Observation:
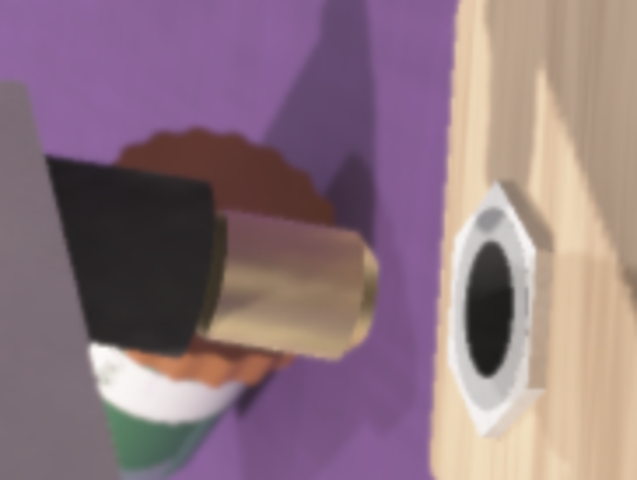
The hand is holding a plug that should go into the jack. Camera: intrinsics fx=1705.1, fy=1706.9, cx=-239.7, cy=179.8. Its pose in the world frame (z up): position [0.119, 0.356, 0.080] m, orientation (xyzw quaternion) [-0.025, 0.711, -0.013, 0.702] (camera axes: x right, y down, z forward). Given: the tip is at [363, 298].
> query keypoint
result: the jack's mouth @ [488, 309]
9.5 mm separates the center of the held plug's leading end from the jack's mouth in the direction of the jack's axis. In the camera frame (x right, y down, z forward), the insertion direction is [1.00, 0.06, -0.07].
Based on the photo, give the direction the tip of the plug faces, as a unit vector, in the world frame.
[-0.09, 0.11, -0.99]
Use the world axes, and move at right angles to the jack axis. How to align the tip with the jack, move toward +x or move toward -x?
-x
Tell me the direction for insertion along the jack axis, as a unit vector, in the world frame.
[-0.08, 0.00, -1.00]
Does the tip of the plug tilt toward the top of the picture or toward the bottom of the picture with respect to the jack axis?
down
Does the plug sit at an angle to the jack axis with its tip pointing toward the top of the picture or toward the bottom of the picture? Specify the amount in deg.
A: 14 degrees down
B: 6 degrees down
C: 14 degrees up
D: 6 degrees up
B
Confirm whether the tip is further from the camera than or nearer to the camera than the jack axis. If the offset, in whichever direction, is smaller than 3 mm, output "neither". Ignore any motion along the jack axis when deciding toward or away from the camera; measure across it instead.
neither
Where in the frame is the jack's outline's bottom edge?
[486, 378]
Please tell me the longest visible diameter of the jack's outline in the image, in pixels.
139
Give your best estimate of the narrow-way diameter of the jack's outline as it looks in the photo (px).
50
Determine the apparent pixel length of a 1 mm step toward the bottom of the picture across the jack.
12.4
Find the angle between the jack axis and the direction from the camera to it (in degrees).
71
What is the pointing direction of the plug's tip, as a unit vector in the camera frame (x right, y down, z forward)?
[0.98, 0.17, -0.07]
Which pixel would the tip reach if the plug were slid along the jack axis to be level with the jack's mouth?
[482, 306]
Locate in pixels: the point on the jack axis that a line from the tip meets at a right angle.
[368, 301]
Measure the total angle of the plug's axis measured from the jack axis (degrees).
6
